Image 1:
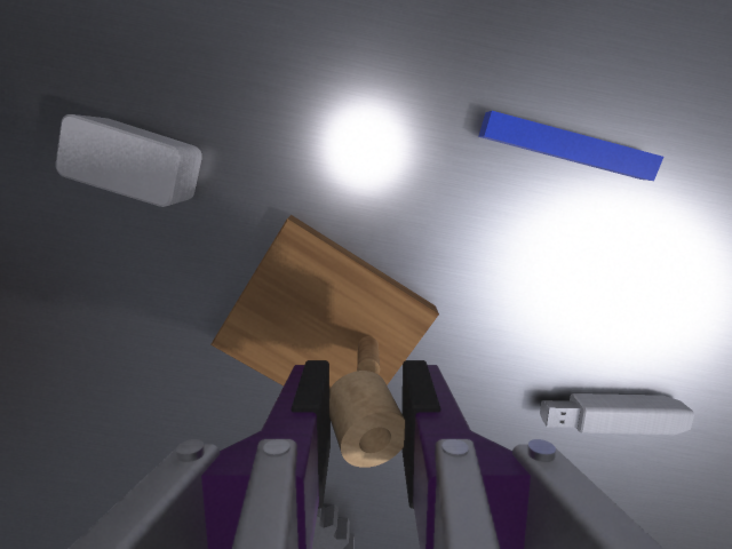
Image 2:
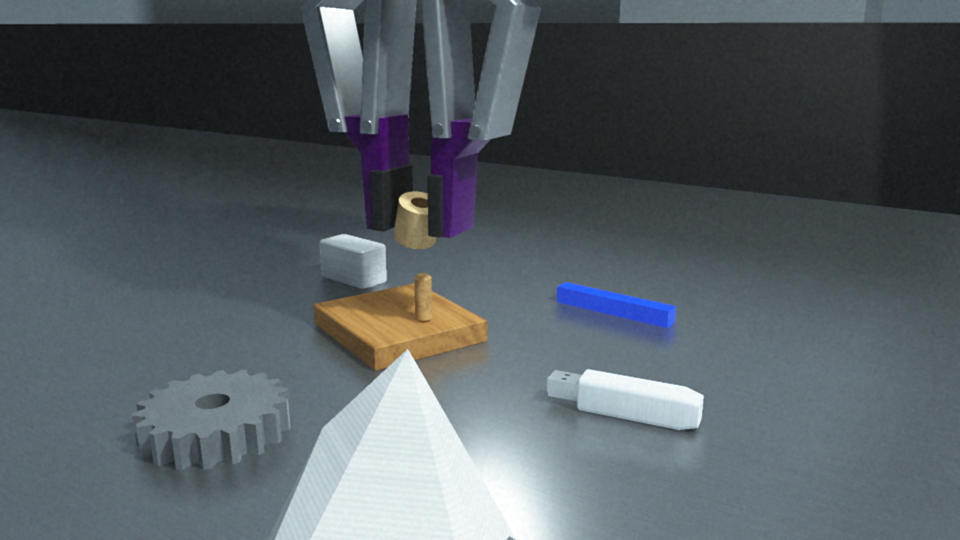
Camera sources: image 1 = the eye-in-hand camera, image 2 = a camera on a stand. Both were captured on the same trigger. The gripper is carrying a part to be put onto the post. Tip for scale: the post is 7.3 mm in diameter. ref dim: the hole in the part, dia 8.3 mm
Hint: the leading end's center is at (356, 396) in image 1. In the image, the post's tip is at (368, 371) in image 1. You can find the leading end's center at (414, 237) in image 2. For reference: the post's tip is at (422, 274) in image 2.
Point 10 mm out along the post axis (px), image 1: (368, 387)
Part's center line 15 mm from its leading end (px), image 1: (373, 434)
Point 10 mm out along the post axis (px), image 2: (422, 251)
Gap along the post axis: 15.6 mm
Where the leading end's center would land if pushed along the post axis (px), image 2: (415, 273)
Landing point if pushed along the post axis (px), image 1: (357, 370)
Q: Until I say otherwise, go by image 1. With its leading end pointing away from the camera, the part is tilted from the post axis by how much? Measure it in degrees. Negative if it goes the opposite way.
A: -10
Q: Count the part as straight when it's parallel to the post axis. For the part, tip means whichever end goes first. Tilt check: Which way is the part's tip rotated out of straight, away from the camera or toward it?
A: The tip is rotated 10° toward the camera.
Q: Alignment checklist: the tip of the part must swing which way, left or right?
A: right
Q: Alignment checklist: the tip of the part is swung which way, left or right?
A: left
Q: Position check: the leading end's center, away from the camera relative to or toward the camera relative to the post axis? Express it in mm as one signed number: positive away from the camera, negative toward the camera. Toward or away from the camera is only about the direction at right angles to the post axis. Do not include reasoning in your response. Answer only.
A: -0.5
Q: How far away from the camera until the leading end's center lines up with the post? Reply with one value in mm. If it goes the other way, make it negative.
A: 0.5
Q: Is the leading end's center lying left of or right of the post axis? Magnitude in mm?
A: Left, 3.5 mm
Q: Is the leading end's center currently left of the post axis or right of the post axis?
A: Left
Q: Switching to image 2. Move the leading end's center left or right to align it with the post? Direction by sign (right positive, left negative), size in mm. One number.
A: 2.8
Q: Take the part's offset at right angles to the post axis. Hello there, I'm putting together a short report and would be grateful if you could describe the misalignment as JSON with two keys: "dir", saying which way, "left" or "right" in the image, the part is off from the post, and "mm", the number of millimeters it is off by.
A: {"dir": "left", "mm": 2.8}
